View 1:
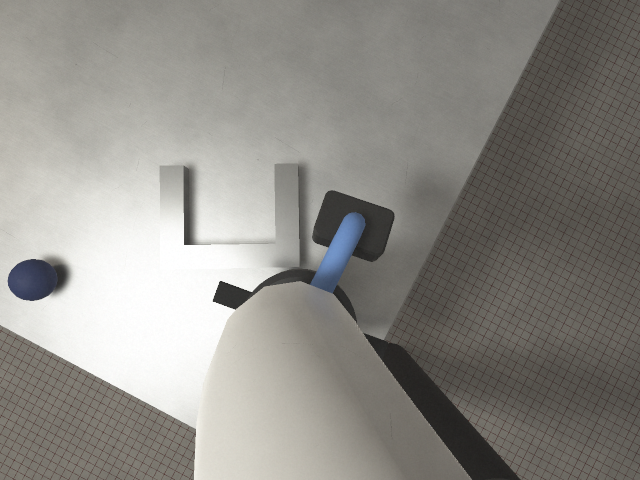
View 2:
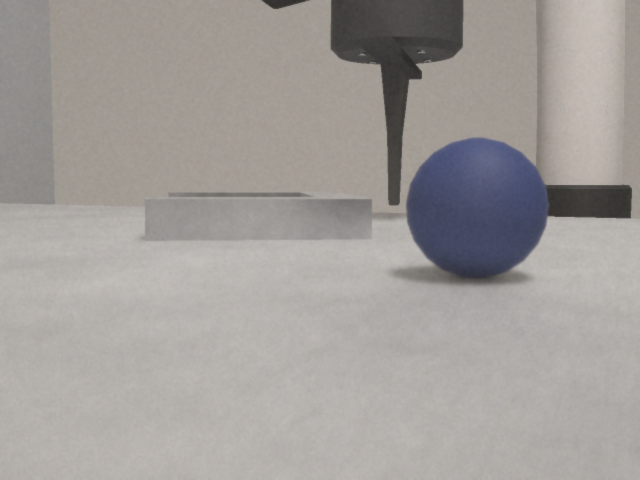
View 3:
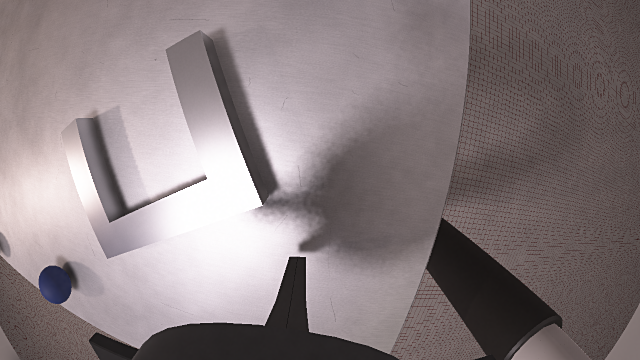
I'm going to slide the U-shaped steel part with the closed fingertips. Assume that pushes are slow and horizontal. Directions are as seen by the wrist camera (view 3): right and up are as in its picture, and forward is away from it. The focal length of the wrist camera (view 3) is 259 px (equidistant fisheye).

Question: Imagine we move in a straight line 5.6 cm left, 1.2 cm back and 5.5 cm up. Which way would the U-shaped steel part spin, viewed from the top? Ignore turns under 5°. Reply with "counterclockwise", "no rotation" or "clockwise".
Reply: counterclockwise

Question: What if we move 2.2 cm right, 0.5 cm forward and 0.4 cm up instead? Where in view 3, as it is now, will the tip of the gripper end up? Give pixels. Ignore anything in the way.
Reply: (336, 251)

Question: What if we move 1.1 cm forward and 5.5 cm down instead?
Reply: (301, 329)
